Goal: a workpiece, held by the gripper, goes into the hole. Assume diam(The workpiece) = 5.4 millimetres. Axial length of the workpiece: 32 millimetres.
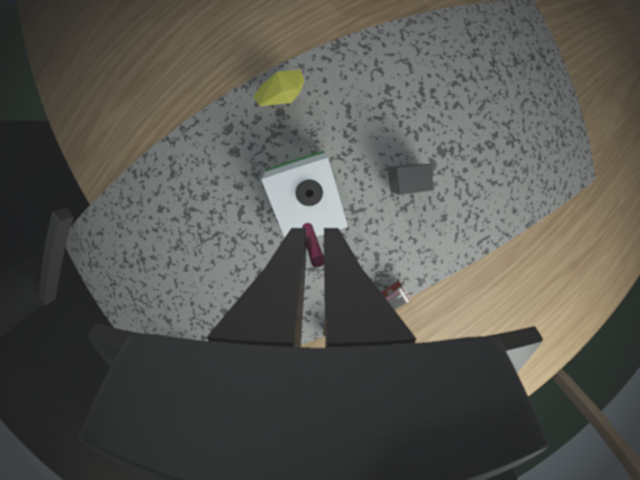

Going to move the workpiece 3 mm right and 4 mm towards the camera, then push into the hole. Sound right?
No. That move goes the wrong way. Tilt the workpiece's rear end 5.1° left, pivoting on its tip. Shift the workpiece 3 mm right and 4 mm away from the camera. Then guide it straight in.
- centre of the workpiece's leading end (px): (307, 227)
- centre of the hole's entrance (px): (309, 193)
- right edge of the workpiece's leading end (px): (313, 226)
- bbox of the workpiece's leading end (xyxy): [301, 222, 313, 232]
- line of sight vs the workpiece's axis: 24.8°
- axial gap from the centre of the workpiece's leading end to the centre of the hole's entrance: 59 mm
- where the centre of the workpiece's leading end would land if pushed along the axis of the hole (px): (304, 188)
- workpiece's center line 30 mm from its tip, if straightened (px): (310, 262)
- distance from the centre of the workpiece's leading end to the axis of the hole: 5 mm
